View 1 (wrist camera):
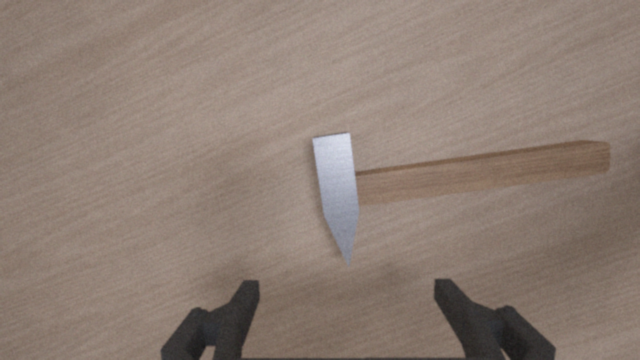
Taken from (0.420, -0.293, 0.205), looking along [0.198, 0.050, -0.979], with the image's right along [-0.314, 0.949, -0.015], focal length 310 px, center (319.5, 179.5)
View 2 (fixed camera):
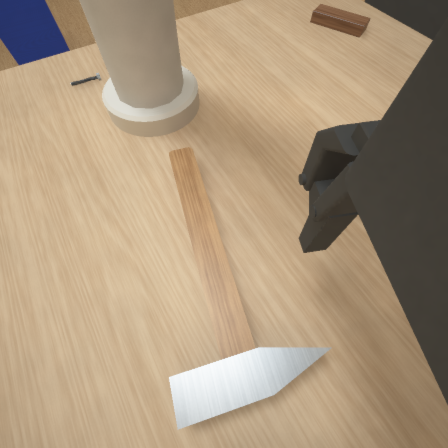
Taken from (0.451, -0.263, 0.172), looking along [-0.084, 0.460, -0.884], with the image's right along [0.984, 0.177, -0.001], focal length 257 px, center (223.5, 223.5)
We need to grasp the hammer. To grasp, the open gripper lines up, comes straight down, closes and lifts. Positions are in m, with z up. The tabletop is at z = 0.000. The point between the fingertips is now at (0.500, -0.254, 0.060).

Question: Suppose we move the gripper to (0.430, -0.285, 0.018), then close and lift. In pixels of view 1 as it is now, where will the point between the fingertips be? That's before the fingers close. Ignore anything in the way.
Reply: (331, 135)

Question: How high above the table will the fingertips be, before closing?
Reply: 0.018 m

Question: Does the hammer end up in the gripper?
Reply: Yes.

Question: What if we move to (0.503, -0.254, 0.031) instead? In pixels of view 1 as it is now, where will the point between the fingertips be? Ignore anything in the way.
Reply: (341, 267)

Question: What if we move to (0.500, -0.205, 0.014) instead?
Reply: (410, 272)
